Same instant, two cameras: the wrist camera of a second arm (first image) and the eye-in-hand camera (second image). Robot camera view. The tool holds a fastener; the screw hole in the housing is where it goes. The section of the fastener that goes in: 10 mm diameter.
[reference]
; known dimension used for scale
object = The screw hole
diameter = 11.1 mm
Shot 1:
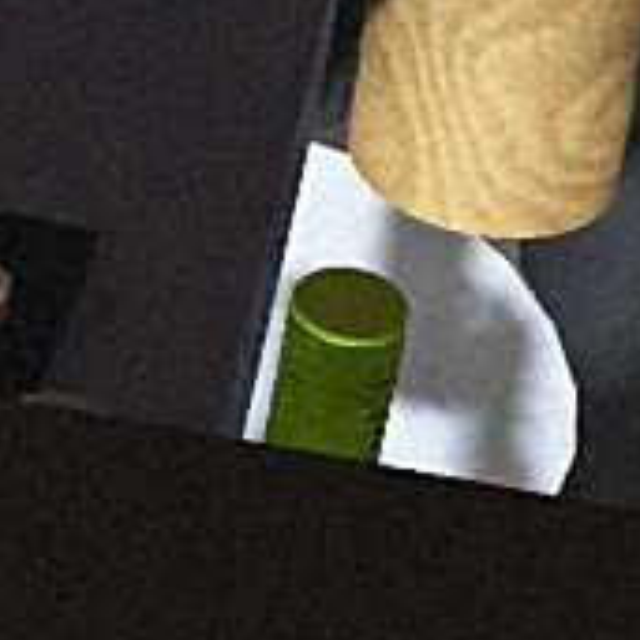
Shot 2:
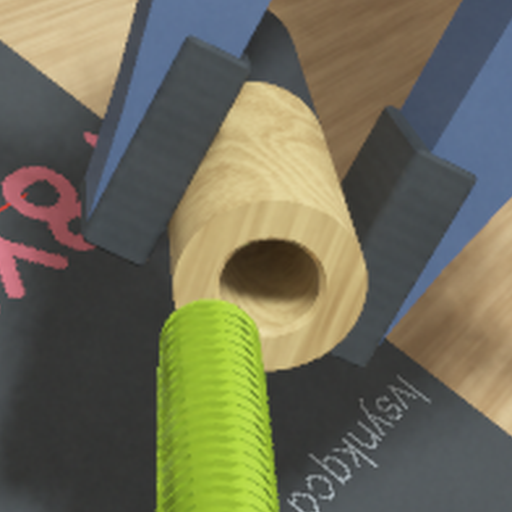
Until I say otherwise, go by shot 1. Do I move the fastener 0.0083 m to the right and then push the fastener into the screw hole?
Yes. It's already straight, so go ahead.
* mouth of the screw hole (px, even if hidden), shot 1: [483, 157]
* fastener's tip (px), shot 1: [351, 301]
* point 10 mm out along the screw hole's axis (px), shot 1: [463, 264]
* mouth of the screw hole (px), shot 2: [270, 287]
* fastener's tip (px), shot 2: [209, 340]
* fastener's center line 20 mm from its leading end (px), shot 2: [215, 472]
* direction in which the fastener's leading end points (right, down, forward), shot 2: [0.02, -0.39, 0.92]
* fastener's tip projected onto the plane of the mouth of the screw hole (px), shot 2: [200, 260]
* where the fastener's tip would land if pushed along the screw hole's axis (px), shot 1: [377, 136]
